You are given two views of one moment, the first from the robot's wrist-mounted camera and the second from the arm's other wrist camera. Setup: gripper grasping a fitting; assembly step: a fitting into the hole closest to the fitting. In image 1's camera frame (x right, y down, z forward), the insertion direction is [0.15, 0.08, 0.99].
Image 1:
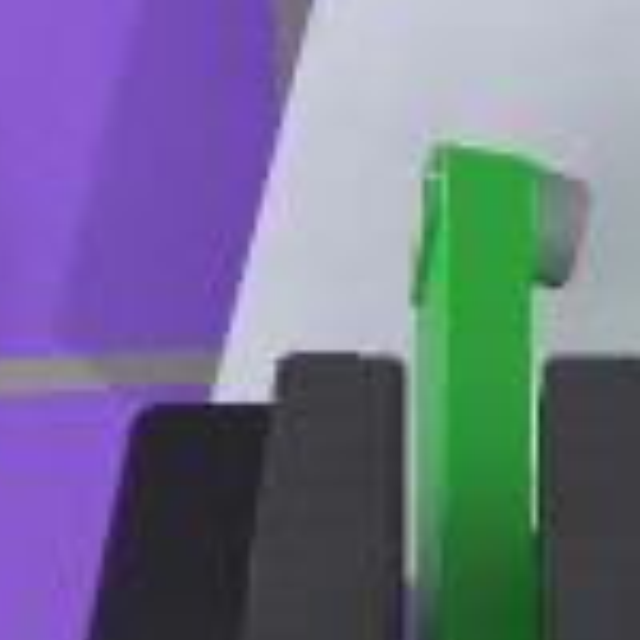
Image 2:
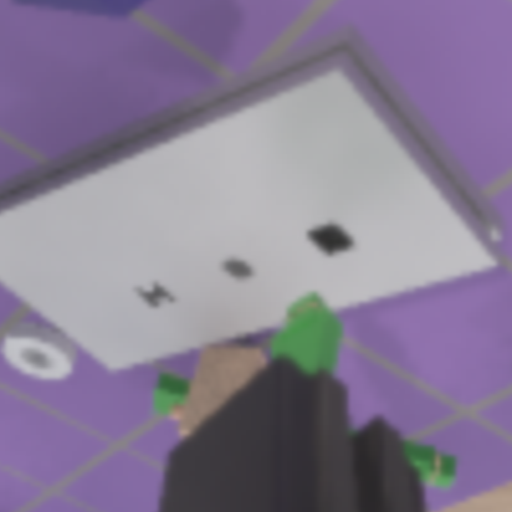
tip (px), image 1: (475, 197)
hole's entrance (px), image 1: (528, 223)
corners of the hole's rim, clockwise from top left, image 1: (488, 154), (596, 183), (568, 292), (461, 263)
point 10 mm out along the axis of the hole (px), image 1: (503, 233)
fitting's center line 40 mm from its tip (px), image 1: (471, 616)
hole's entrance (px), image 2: (331, 239)
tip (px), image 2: (310, 311)
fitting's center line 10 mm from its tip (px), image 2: (306, 344)
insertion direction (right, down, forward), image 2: [0.22, -0.81, 0.55]
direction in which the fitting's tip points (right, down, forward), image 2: [0.08, -0.55, 0.83]
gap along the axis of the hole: 13.4 mm
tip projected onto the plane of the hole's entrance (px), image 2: (327, 247)
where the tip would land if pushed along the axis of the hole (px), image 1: (511, 186)
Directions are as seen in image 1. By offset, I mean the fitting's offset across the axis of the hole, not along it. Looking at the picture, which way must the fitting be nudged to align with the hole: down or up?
Down
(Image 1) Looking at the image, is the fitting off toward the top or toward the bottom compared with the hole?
It's off toward the top of the image.
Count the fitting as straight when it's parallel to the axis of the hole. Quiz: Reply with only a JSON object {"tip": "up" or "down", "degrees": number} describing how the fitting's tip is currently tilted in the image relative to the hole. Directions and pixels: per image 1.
{"tip": "up", "degrees": 22}
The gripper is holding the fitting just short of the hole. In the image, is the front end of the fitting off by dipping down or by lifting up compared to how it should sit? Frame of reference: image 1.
up
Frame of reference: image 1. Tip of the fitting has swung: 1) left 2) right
1
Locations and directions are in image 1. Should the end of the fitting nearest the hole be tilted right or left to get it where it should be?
right
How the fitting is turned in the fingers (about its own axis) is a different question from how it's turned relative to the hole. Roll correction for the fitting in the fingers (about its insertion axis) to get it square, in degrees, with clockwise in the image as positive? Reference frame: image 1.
-9°
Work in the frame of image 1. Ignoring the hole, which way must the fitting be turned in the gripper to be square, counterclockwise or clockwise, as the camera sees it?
It must be turned counterclockwise in the gripper.
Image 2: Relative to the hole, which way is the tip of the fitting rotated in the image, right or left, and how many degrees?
Left, 4 degrees
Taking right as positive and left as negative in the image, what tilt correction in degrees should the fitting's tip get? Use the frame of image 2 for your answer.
4°
